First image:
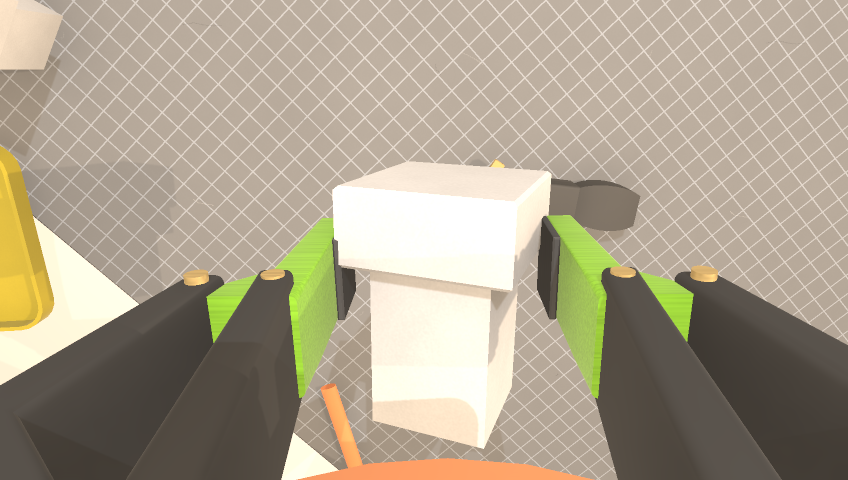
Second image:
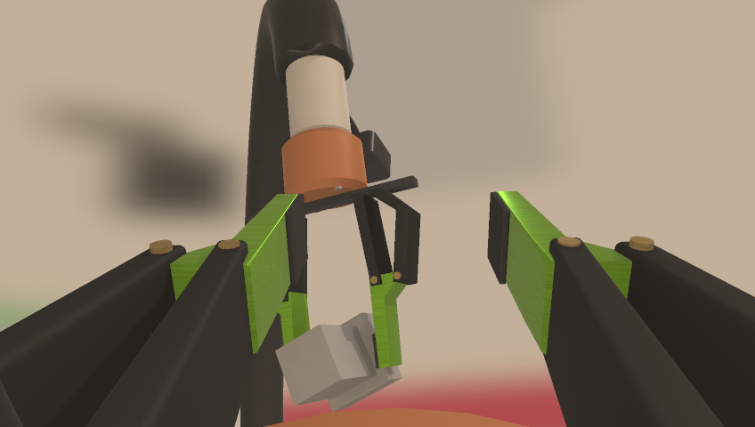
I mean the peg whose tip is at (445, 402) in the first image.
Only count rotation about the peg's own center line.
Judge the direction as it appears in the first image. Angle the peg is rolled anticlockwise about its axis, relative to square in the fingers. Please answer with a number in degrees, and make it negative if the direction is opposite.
-20
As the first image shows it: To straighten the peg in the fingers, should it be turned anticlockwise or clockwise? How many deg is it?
20 degrees anticlockwise
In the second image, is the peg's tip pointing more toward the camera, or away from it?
Toward
